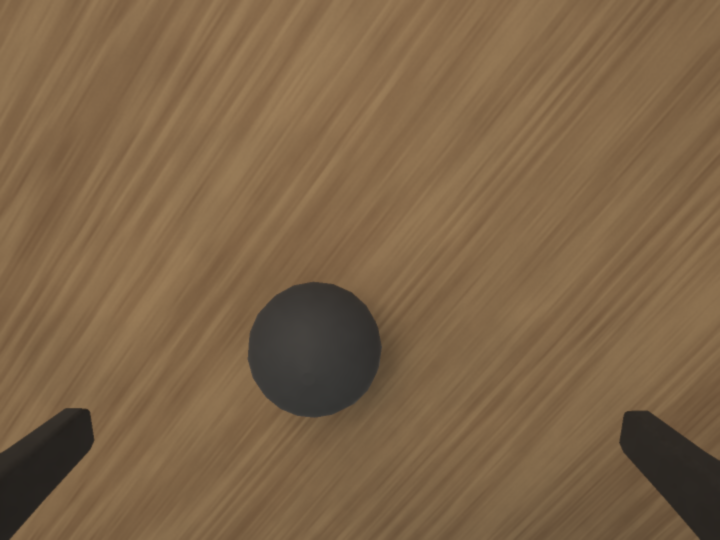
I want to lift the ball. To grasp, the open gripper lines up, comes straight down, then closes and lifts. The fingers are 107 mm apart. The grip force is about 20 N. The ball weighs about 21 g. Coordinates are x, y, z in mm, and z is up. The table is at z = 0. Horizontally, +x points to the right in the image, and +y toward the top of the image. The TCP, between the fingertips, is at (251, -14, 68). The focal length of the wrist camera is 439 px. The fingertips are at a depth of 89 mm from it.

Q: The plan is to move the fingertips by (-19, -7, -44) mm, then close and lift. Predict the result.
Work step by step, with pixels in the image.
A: Open fingertips: (119, 362) and (472, 364)
Their height above the table: 25 mm
Way in: clear.
The fingers overlap it by 16 mm from their tips.
Width at the pads: 39 mm
Once gripped, the pads press on it about 10° from head-on.
Weight: about 21 g
Center of mass: (315, 347), 3 mm horizontally from the middle of where it's gripped
The pads can hold that.
Answer: It's held firmly, and lifts cleanly.

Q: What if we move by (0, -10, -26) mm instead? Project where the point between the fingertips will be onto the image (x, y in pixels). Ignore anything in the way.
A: (357, 405)

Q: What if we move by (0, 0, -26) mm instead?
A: (357, 369)

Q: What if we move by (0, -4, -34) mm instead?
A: (357, 370)

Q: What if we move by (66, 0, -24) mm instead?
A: (613, 370)

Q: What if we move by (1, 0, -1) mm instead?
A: (360, 424)

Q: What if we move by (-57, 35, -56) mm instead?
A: (174, 219)

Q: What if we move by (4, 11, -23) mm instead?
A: (375, 333)
